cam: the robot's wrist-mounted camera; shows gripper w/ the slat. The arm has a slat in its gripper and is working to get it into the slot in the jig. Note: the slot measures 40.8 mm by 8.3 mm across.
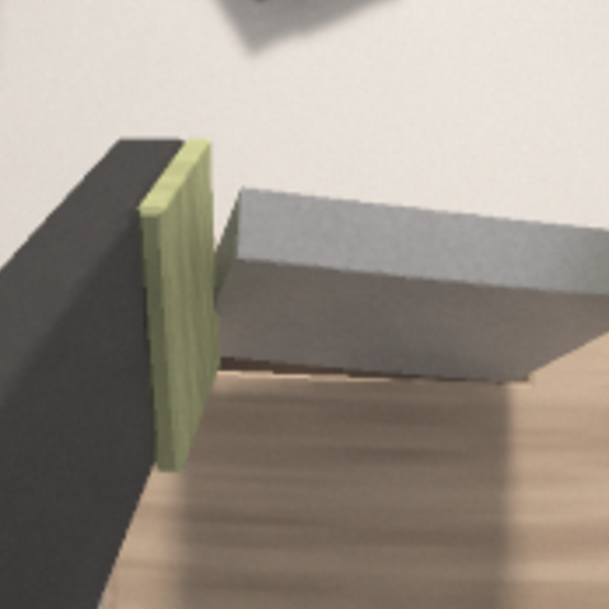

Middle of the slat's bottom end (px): (356, 343)
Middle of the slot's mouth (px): (364, 343)
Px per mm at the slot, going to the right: 8.2
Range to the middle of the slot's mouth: 16.6 cm
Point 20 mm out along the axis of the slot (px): (382, 285)
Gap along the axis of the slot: 4 mm
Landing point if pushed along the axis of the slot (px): (353, 353)
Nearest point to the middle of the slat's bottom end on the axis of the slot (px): (367, 333)
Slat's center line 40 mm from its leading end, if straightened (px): (397, 205)
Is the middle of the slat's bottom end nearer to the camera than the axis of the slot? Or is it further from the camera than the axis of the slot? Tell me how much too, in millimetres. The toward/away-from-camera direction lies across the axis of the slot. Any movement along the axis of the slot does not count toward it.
Nearer, 2 mm
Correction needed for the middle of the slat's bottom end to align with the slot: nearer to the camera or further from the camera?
Further
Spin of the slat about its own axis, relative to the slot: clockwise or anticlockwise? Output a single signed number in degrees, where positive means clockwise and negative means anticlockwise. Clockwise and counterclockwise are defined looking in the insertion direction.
1
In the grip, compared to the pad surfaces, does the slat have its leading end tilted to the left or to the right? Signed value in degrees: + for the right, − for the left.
-14
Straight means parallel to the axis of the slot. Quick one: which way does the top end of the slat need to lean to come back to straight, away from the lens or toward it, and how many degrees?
Away from the lens, 6°
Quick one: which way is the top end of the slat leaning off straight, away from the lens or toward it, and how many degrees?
Toward the lens, 6°
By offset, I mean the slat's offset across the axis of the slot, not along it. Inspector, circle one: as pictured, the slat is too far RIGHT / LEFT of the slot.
Left
